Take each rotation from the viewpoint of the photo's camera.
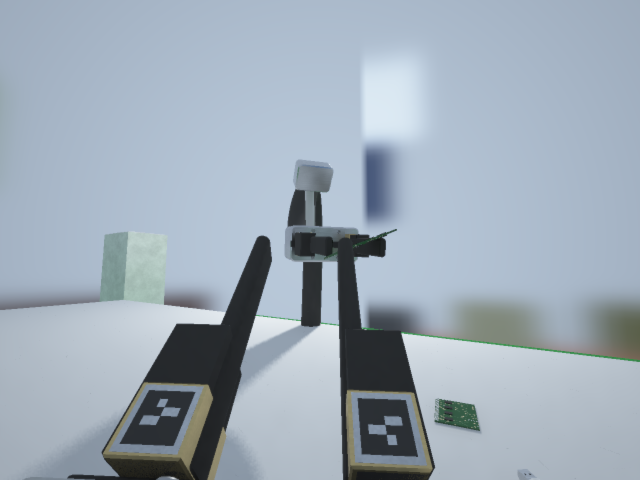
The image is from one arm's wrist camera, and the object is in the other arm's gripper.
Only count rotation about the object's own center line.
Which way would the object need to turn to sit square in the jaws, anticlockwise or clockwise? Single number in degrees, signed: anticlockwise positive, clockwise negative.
-21

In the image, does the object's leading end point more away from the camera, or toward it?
Toward
